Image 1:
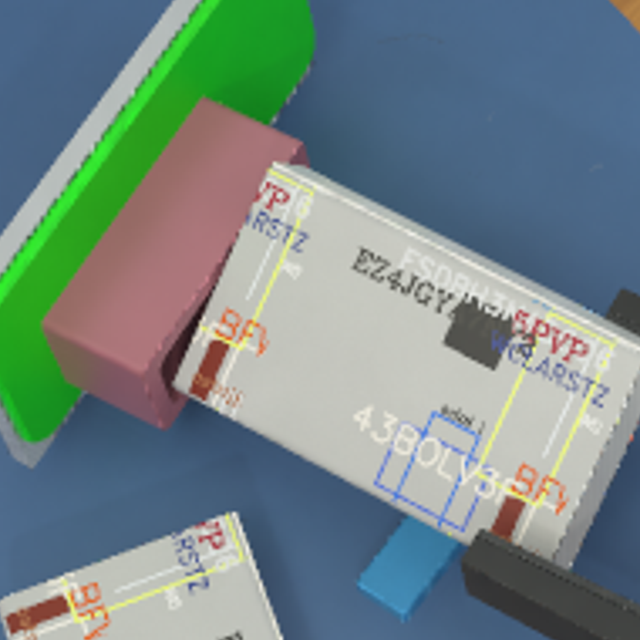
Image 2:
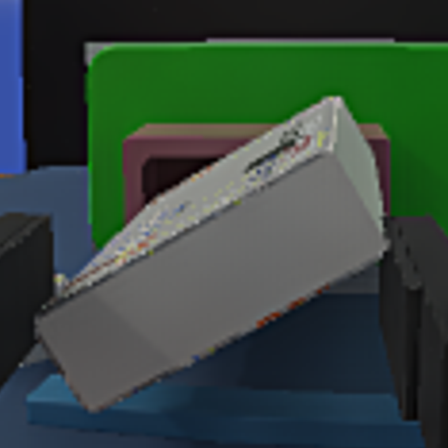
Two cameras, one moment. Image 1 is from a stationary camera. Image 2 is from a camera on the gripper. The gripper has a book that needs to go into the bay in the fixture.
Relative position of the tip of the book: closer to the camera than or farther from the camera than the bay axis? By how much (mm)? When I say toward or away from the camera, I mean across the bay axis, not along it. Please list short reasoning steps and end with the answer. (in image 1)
Leading end at (238, 276), bay at (234, 286)
Gap along the axis ≈ 1.0 mm
Pushed straight in, it lands at (234, 274)
Its miss has a component of 5.7 px closer to the camera
Scale that way ≈ 1.61 px/mm
Offset = 5.7 / 1.61 = 3.5 mm
Final answer: 3.5 mm closer

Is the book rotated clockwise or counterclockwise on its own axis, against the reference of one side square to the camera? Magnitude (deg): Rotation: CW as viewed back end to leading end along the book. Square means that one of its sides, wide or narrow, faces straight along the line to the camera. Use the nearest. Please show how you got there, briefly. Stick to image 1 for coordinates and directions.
Across its leading end, its midline runs from (188, 387) to (288, 164)
Square to the camera, that would run from (179, 386) to (296, 167)
So it's rolled about 10° counterclockwise
Final answer: 10° counterclockwise

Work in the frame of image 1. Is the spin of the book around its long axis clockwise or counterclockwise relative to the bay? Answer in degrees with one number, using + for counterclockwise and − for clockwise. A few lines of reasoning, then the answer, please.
Across its leading end, its midline runs from (188, 387) to (288, 164)
Matched to the bay, that would run from (167, 373) to (306, 182)
So it's rolled about 30° counterclockwise
Final answer: 30

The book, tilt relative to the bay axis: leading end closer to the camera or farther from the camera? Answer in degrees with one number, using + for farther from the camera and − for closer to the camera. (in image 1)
1

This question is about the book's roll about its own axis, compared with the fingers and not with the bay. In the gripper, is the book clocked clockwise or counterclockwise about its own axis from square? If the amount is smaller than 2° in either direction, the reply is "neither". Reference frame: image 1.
Counterclockwise

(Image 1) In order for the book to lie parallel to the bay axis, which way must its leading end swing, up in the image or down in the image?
Down

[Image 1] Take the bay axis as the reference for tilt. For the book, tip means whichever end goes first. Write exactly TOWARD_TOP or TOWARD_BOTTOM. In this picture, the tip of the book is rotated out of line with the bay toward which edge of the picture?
TOWARD_TOP

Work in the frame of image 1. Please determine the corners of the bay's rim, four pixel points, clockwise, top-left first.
(295, 166), (307, 211), (173, 407), (157, 367)

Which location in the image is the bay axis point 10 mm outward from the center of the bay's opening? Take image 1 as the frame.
(271, 304)

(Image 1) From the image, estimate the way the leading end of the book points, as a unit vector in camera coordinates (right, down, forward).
[-0.86, -0.42, 0.28]

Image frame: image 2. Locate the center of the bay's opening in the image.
(255, 197)

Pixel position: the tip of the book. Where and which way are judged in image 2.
(259, 181)

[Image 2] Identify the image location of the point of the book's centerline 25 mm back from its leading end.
(249, 200)

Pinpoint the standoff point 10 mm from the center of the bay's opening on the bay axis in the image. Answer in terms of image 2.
(253, 204)

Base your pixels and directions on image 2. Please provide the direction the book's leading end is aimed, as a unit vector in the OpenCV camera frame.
[0.04, -0.12, 0.99]

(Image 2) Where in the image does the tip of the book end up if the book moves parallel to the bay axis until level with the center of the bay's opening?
(259, 180)

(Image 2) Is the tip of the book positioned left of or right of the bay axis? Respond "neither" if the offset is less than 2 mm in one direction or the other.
neither
